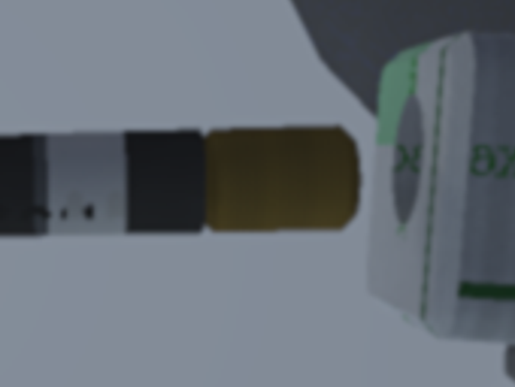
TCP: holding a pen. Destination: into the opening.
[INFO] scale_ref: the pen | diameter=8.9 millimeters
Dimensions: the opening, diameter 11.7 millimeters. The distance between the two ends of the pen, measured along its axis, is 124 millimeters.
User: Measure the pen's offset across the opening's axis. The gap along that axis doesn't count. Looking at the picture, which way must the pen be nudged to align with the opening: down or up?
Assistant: Up
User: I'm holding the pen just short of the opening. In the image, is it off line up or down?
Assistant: down
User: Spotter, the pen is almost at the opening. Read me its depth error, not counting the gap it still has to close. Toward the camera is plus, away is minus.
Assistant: +9 mm
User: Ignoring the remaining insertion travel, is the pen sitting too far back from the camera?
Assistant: No.
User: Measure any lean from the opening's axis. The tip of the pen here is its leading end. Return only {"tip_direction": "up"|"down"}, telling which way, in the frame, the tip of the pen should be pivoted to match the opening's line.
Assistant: {"tip_direction": "down"}
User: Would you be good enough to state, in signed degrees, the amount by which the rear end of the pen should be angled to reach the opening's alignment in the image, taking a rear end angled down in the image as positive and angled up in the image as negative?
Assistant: -5°
